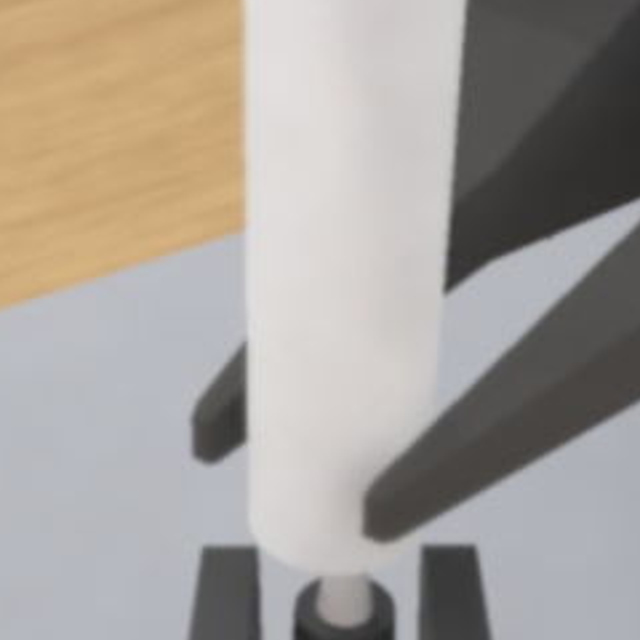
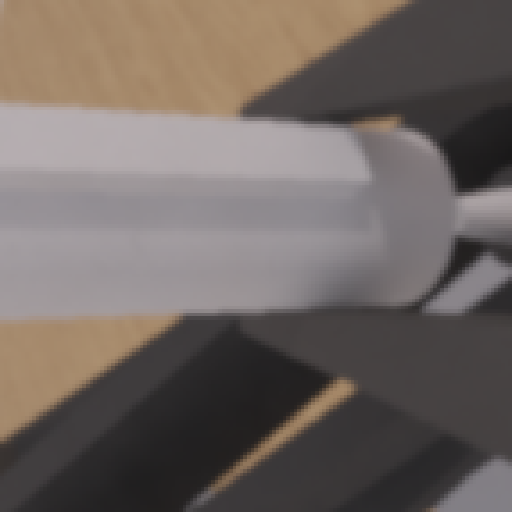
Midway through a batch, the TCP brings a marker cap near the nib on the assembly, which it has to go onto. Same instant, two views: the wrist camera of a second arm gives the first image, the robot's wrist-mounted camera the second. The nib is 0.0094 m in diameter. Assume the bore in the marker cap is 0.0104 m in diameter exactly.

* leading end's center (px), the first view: (336, 519)
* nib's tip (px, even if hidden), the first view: (347, 544)
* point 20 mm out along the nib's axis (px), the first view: (355, 336)
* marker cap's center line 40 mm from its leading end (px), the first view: (353, 32)
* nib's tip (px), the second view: (453, 215)
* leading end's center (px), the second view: (398, 218)
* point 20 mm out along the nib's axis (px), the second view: (242, 212)
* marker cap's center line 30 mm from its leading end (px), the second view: (47, 213)
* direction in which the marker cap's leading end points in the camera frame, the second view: [0.84, -0.06, 0.53]
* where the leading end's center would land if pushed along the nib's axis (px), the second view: (436, 219)
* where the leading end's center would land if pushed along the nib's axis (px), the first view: (335, 558)
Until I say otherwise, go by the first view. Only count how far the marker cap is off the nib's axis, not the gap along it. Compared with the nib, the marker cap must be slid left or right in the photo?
Right
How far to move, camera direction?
1.8 mm away from the camera.
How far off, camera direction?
1.8 mm too close to the camera.
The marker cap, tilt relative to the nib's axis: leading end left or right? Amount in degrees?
0 degrees
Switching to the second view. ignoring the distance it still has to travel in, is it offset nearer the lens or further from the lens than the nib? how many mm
further from the lens, 2.0 mm
